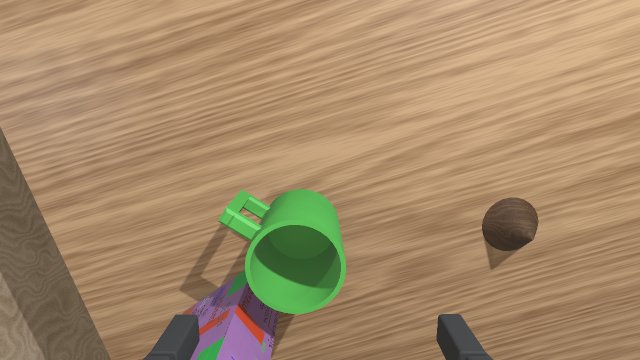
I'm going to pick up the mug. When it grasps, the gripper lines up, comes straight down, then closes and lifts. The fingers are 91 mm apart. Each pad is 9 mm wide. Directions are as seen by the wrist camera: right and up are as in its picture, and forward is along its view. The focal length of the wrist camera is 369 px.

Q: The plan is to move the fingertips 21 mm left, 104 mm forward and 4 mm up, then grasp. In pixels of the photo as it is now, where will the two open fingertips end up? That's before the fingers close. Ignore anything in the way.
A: (219, 259) and (356, 259)

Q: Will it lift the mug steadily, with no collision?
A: No
